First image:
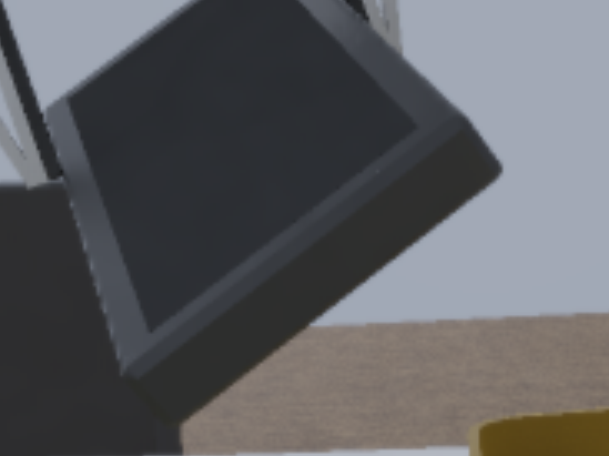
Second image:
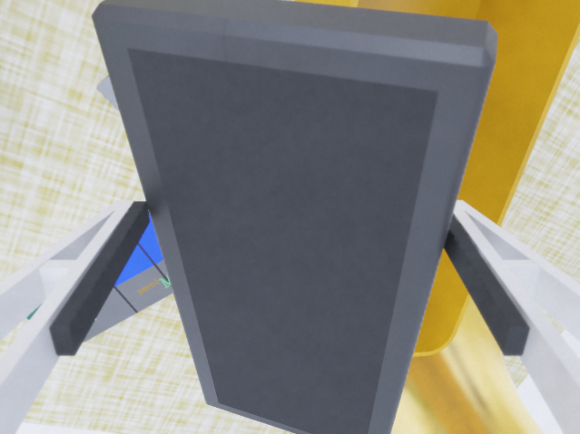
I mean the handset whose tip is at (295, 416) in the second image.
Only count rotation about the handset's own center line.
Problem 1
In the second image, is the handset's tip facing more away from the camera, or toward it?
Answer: Away
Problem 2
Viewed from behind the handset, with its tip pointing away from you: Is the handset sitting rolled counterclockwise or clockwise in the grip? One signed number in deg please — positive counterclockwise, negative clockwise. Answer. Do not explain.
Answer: -19
